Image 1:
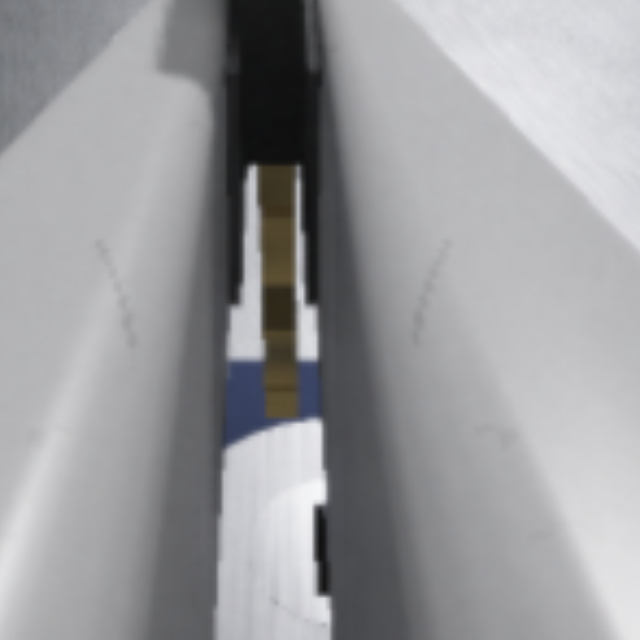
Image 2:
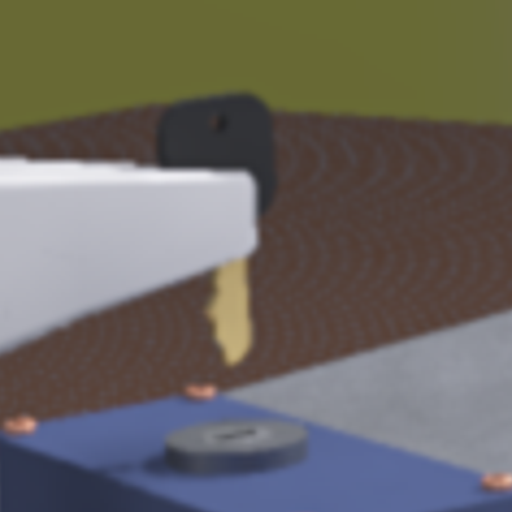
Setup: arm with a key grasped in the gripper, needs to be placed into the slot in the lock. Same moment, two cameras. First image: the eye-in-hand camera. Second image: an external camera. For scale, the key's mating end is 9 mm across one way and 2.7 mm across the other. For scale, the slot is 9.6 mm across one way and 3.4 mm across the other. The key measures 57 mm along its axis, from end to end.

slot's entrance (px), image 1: (333, 547)
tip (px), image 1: (282, 405)
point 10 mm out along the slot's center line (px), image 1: (335, 463)
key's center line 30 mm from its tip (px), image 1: (274, 95)
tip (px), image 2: (229, 361)
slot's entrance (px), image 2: (236, 435)
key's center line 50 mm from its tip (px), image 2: (214, 127)
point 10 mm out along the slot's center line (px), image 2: (234, 387)
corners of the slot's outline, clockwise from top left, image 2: (212, 438), (251, 430), (260, 432), (220, 440)
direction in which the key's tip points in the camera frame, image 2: [0.07, 1.00, -0.06]
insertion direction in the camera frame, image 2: [0.05, 1.00, -0.06]
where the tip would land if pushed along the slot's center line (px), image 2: (232, 430)
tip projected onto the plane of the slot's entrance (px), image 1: (282, 528)
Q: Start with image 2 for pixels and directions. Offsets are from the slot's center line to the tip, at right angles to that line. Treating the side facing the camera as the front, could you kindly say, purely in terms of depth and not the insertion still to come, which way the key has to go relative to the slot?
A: Toward the front
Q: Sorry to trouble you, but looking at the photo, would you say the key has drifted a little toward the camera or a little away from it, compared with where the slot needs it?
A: away
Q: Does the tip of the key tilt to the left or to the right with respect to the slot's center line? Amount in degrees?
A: right, 1°
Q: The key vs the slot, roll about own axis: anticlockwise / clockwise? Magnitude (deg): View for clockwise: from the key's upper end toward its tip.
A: anticlockwise, 1°
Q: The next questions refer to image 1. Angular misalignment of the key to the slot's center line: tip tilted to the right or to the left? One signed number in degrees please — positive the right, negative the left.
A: 1
